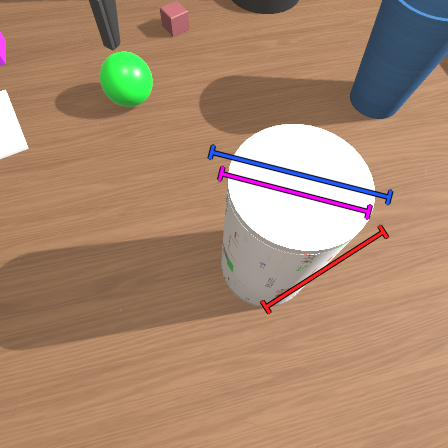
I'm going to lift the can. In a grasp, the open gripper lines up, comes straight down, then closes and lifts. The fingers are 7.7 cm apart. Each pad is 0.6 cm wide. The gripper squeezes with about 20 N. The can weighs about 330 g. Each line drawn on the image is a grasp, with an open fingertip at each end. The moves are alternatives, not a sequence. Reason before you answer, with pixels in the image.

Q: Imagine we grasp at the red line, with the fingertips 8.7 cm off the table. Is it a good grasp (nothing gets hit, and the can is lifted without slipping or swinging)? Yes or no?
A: Open fingertips: (265, 307) and (383, 231)
Way in: clear.
The fingers overlap it by 3.5 cm from their tips.
They only catch its edge, so the first finger pushes it aside.
Answer: No

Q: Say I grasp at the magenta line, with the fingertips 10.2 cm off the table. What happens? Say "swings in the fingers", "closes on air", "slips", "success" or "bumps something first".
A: Open fingertips: (221, 173) and (368, 211)
Way in: clear.
The fingers overlap it by 2.0 cm from their tips.
Width at the pads: 6.5 cm
Once gripped, the pads press on it about 5° from head-on.
Weight: about 330 g
Center of mass: (277, 234), 0.6 cm horizontally from the middle of where it's gripped
The pads can hold that.
Answer: success
